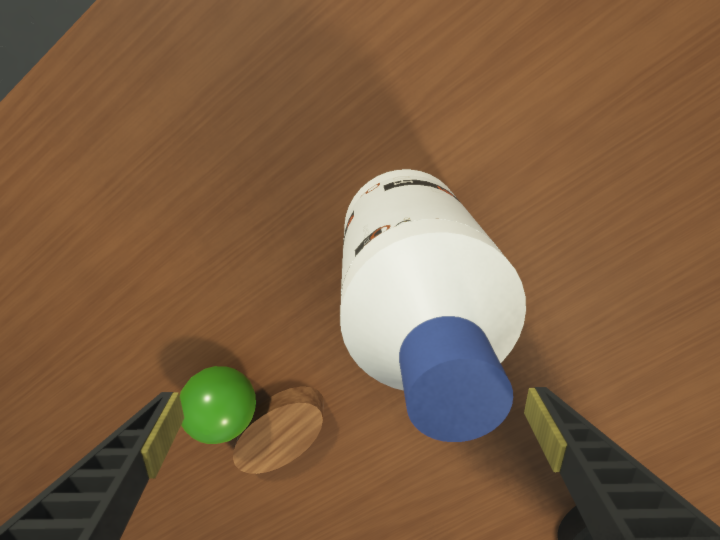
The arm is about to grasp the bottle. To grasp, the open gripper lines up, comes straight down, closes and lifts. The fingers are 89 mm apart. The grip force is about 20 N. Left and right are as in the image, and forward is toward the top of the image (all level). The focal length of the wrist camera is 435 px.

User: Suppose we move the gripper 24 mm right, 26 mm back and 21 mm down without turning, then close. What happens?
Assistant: The fingers miss it, and close on air.

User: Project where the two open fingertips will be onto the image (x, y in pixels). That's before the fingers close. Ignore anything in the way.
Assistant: [291, 422] and [561, 418]

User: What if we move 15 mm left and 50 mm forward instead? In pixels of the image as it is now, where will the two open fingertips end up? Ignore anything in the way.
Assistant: [71, 221] and [493, 218]

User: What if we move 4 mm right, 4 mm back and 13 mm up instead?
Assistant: [184, 457] and [560, 451]

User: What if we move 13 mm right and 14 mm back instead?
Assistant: [239, 443] and [565, 438]

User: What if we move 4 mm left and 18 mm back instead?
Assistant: [178, 455] and [501, 450]
